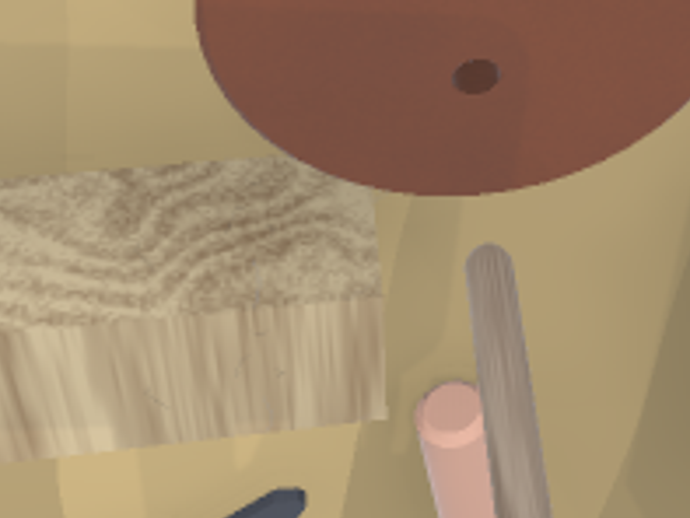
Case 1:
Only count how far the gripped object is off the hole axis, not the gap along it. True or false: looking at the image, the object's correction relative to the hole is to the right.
True

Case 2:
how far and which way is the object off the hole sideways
2.2 mm left

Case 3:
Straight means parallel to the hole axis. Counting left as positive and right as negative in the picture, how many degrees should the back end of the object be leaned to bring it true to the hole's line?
-2°

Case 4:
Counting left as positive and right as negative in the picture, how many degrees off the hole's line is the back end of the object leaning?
2°

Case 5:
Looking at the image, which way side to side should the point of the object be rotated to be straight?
Left
